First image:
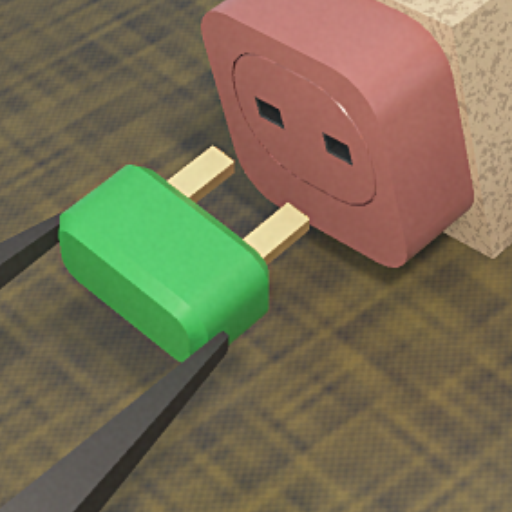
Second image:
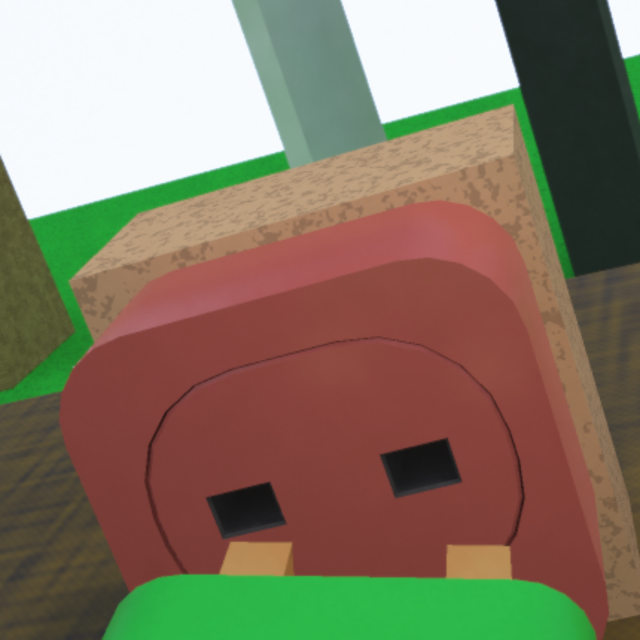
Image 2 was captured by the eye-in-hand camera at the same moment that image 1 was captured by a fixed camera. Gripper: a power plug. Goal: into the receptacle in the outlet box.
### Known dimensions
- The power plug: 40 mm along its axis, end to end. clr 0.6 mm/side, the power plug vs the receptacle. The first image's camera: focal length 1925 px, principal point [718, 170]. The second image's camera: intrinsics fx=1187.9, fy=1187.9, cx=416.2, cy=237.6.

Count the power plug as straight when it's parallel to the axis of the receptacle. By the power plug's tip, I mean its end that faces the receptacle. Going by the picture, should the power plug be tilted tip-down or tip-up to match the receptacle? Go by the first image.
tip-down
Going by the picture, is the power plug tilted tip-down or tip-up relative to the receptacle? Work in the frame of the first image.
tip-up
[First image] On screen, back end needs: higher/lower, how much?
Higher, 1.6°
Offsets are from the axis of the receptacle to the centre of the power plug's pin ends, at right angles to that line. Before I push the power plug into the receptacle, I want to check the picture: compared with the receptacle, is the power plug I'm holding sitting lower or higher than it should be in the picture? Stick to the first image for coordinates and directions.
lower
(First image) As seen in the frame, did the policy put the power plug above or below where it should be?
Below
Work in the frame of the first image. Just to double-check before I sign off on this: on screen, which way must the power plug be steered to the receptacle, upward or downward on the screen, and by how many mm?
Upward, 4.4 mm
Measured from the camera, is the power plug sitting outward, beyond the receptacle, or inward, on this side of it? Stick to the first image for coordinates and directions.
Inward
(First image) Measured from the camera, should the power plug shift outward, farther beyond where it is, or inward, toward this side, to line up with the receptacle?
Outward
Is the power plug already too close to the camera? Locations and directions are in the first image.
Yes
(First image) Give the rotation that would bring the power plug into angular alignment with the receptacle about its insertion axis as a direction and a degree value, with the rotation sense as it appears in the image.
anticlockwise 16.9 deg
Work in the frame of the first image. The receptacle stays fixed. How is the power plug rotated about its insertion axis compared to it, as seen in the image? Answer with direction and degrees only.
clockwise 16.9 degrees
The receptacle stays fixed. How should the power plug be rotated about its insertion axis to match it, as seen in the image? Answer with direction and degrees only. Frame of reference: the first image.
counterclockwise 16.9 degrees
